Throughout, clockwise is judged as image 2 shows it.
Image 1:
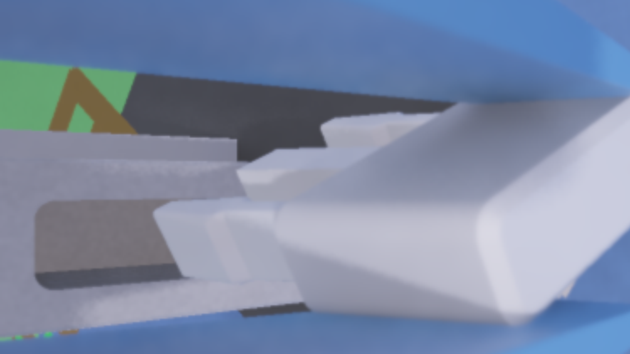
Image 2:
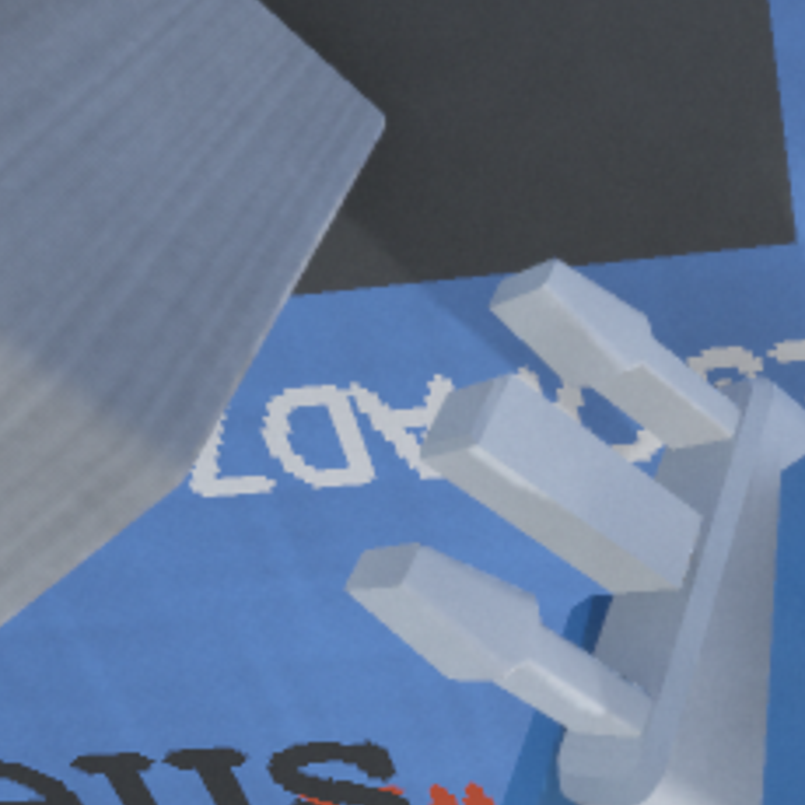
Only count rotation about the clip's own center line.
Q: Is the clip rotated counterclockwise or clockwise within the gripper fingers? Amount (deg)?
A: Clockwise, 26°
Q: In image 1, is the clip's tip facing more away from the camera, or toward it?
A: Away
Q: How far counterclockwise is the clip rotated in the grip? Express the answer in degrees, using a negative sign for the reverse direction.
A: -26
